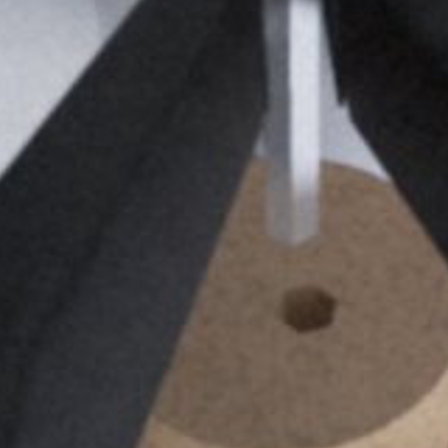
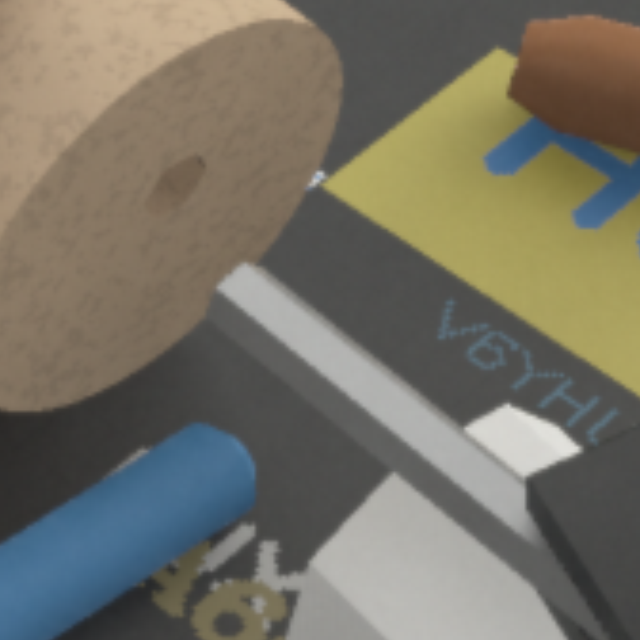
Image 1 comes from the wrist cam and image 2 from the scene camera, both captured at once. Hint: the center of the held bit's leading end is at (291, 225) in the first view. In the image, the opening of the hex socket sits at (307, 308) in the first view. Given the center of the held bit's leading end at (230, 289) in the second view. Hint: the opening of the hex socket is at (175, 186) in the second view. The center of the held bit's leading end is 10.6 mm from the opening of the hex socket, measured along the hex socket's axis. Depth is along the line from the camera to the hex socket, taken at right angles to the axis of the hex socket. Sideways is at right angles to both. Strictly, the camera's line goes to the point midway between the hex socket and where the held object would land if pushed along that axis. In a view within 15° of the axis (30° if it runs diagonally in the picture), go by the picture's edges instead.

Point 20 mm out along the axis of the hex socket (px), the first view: (301, 190)
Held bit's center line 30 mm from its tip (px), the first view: (289, 37)
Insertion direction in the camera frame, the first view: [0.05, 0.84, 0.55]
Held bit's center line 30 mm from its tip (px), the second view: (491, 501)
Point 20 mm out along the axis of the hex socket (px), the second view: (335, 324)
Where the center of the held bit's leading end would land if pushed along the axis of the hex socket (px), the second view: (147, 217)
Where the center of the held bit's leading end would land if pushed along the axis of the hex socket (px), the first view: (294, 286)

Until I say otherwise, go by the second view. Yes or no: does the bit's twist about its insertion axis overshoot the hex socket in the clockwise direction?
No

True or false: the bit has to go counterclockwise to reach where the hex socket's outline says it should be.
False.

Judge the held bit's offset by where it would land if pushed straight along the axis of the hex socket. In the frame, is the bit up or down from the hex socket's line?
It's down from the line in the frame.

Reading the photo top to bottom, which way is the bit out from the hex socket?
Toward the bottom

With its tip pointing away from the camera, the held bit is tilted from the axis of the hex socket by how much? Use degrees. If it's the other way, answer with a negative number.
1

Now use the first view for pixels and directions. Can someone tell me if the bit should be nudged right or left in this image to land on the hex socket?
It should be nudged right.

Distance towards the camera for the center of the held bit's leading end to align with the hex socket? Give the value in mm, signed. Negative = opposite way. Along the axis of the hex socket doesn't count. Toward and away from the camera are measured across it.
3

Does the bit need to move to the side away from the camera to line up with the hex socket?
No
